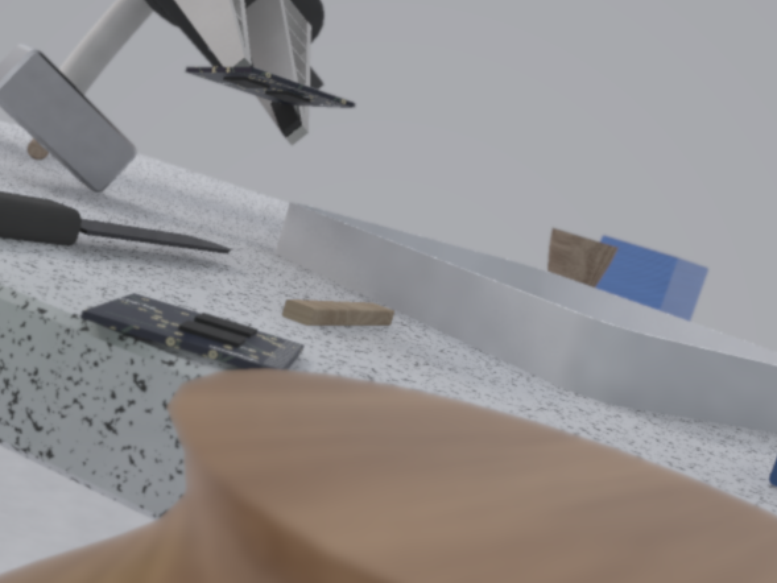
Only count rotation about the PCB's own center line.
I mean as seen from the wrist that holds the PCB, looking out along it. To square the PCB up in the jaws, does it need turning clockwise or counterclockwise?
Counterclockwise
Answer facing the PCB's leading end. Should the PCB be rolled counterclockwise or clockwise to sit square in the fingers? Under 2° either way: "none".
Clockwise
